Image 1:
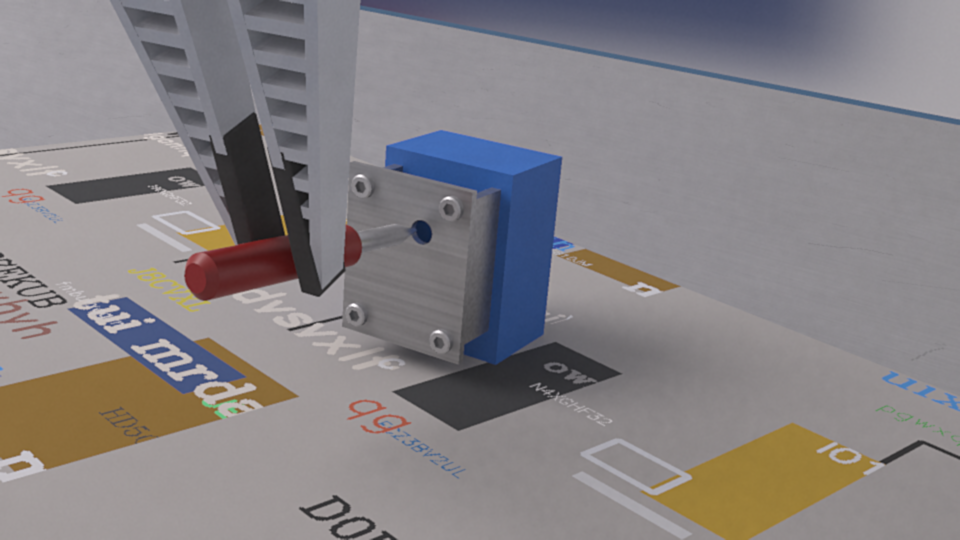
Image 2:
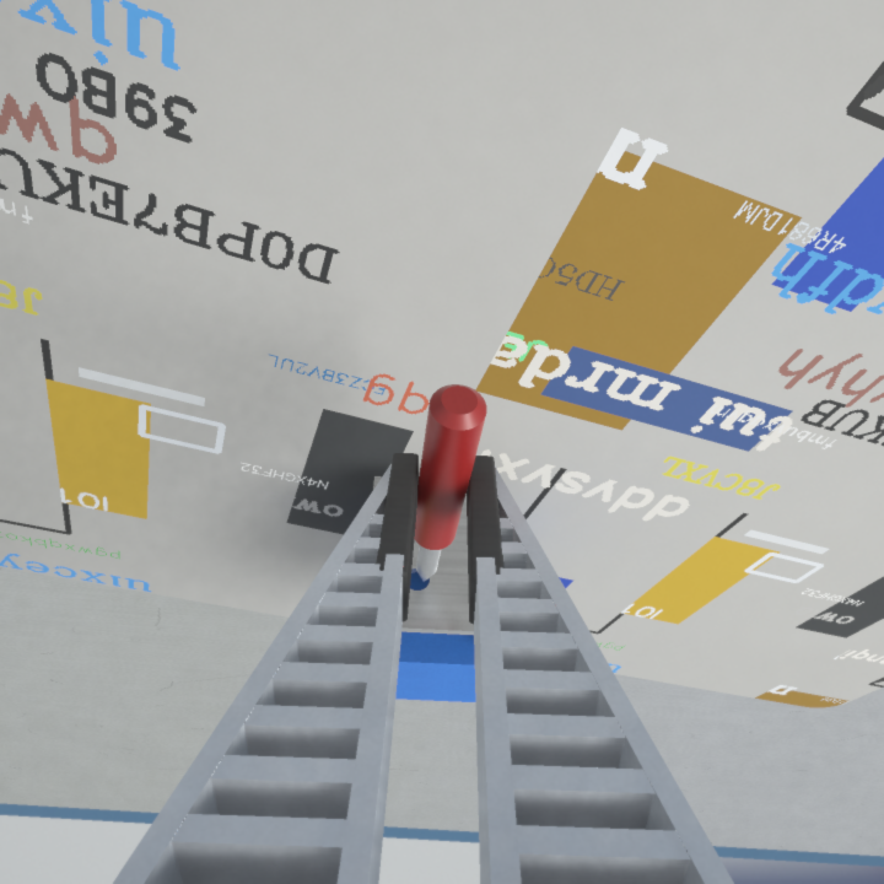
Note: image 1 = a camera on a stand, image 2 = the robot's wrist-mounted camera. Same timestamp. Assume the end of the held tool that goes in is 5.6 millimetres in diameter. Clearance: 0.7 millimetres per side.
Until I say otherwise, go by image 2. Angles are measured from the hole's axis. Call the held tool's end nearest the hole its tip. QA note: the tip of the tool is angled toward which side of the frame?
Left
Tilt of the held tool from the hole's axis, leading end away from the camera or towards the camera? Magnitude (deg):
Away, 5 degrees
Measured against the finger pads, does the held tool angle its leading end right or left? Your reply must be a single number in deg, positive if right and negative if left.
-5
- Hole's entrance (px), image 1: (421,232)
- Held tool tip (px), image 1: (415,230)
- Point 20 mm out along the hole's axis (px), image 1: (378,250)
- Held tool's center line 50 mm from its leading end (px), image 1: (287,258)
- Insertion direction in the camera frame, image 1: [0.51, -0.25, 0.82]
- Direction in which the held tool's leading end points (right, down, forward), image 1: [0.55, -0.15, 0.82]
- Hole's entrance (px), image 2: (417,579)
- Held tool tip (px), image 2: (424,579)
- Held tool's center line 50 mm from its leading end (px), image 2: (442,484)
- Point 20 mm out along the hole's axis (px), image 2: (418,540)
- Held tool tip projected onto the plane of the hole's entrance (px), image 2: (423,580)
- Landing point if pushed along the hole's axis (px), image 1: (415,230)
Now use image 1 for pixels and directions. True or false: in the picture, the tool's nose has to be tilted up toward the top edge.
True
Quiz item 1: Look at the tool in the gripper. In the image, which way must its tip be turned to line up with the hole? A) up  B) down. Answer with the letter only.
A
